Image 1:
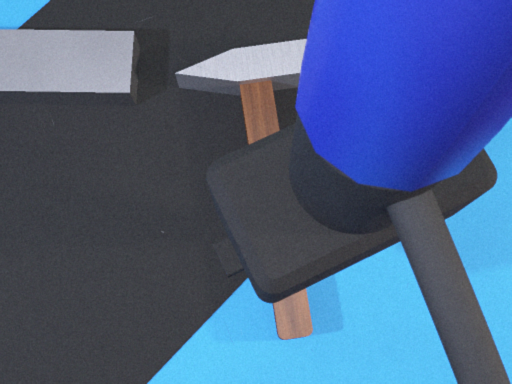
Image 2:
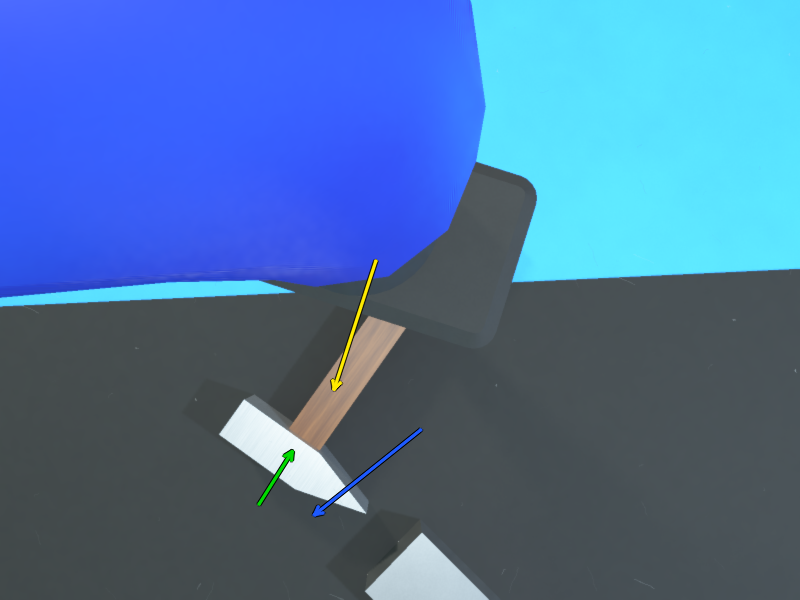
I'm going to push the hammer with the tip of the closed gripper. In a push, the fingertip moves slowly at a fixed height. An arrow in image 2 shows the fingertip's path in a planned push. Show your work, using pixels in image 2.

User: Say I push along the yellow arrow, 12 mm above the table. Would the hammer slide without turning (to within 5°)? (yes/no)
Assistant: Center of mass: (300, 436)
Path: (375, 260) to (334, 389)
Looking along the push, its line passes 9 mm left of the center of mass.
Pushing on the left turns it clockwise.
Answer: no
